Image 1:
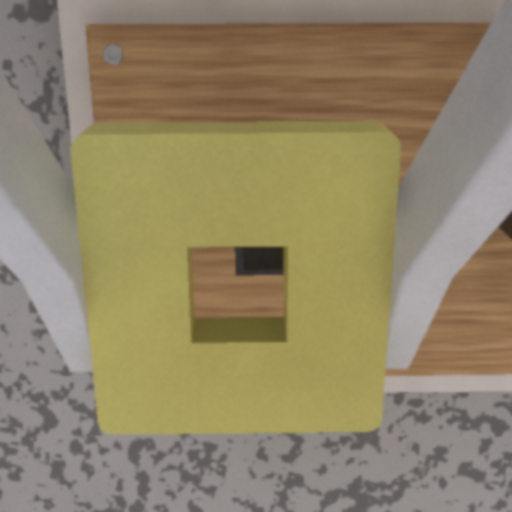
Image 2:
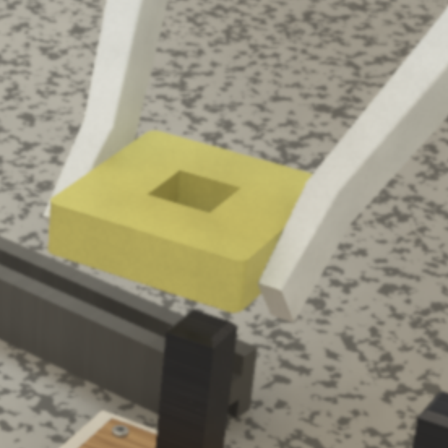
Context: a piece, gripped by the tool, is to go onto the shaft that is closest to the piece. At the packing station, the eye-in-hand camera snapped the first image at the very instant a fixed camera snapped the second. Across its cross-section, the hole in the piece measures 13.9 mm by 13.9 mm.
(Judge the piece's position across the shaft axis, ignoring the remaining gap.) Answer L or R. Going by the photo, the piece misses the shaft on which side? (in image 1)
L
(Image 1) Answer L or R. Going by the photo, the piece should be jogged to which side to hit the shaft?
R
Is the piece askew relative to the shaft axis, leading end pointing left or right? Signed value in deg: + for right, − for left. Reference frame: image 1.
0
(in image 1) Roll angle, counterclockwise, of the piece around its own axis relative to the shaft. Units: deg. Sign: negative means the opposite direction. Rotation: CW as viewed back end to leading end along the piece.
0
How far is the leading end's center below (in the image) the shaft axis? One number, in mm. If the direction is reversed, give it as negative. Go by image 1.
0
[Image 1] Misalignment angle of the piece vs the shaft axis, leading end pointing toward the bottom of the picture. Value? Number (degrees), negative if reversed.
0
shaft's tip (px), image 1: (267, 245)
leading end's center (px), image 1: (238, 273)
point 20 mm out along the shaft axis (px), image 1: (270, 279)
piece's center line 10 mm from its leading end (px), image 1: (238, 292)
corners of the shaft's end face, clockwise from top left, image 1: (242, 221), (291, 220), (291, 269), (242, 270)
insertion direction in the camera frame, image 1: [-0.02, -0.48, 0.88]
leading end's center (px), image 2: (189, 241)
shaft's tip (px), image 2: (202, 323)
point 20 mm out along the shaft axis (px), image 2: (211, 237)
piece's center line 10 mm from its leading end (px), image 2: (193, 197)
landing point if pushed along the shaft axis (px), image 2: (182, 315)
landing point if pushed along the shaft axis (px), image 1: (238, 244)
